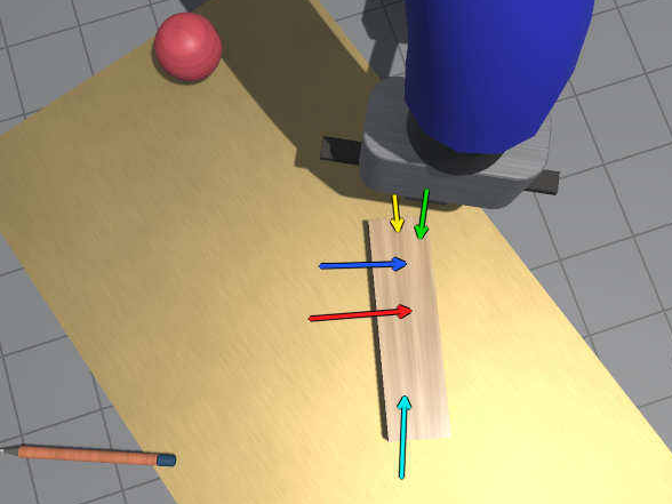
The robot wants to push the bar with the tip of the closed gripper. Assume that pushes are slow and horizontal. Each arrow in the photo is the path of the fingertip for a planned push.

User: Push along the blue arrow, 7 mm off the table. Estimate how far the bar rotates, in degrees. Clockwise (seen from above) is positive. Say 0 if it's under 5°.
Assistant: 24
